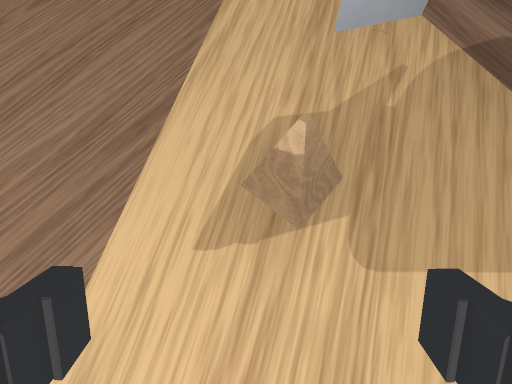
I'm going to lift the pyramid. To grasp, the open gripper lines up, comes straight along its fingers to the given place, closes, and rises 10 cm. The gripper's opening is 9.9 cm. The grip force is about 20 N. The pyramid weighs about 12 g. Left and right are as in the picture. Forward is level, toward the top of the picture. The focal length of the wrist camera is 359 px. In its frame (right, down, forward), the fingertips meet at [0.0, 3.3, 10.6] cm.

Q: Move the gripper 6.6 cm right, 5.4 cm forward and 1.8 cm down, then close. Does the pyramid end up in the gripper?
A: No.

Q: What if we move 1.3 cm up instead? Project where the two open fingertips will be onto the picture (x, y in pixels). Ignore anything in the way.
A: [67, 296] and [442, 298]

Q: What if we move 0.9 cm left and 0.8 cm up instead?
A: [44, 297] and [402, 299]

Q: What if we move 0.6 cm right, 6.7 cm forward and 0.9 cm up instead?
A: [132, 102] and [412, 104]
